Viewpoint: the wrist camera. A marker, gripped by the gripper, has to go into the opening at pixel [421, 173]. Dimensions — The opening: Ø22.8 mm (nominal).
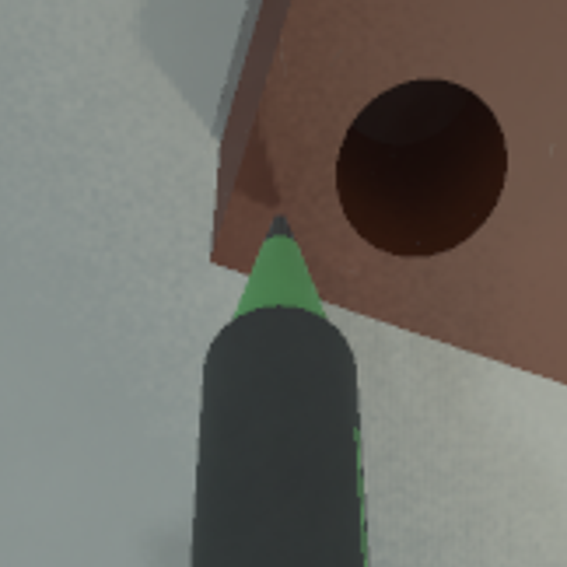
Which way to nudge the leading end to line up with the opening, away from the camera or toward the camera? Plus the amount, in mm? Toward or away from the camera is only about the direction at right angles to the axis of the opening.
2.6 mm toward
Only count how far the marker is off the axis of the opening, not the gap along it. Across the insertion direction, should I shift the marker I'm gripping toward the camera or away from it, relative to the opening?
I should shift it toward the camera.
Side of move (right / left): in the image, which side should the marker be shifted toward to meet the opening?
Right
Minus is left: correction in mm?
19.2 mm
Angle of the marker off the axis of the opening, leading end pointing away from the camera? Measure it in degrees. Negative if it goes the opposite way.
-2
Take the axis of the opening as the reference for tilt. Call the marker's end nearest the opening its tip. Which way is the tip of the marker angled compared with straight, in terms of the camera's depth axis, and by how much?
Toward the camera, 2°
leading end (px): (279, 221)
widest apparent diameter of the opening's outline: 184 px
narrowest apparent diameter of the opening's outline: 166 px
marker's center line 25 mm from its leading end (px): (279, 323)
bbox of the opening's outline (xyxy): [335, 78, 507, 257]
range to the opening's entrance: 18.5 cm
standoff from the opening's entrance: 3.2 mm
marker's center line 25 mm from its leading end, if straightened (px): (279, 315)
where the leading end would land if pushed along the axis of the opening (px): (280, 210)
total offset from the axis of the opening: 19.4 mm
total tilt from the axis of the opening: 2 deg
